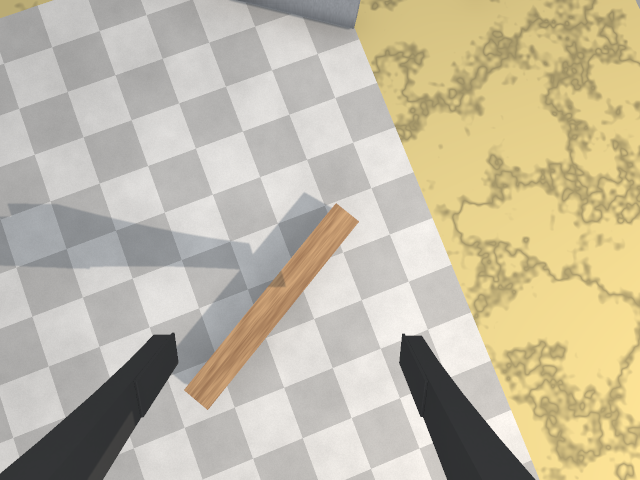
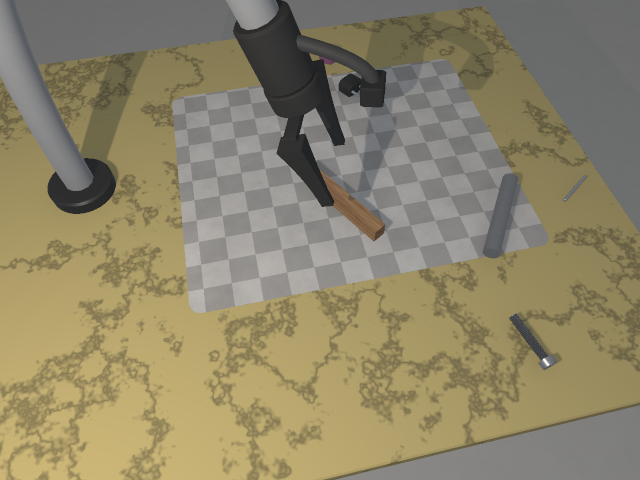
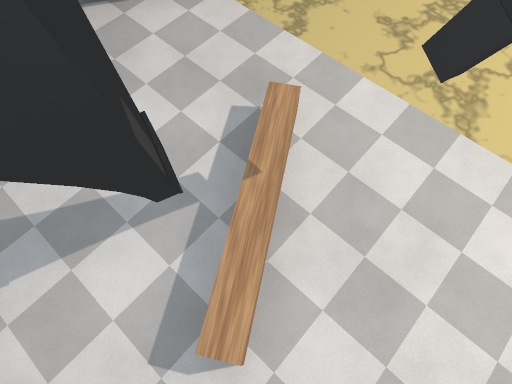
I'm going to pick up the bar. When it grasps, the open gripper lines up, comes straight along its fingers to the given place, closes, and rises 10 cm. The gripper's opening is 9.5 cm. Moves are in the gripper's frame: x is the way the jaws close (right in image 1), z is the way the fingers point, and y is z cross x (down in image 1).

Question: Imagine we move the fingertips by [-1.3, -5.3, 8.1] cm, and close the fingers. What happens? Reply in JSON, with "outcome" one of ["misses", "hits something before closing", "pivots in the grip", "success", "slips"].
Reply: {"outcome": "misses"}

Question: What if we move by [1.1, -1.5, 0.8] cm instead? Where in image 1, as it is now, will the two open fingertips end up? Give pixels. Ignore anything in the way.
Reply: [205, 306] and [422, 307]

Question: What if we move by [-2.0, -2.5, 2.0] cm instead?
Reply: [145, 274] and [351, 276]

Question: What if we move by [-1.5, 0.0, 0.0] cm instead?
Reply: [141, 347] and [365, 348]

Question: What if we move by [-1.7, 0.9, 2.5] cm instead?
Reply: [165, 331] and [352, 332]

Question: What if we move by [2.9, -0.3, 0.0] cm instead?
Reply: [244, 342] and [467, 342]

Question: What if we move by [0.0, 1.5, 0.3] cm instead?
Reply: [183, 372] and [395, 372]

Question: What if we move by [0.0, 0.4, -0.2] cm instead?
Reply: [176, 358] and [400, 359]
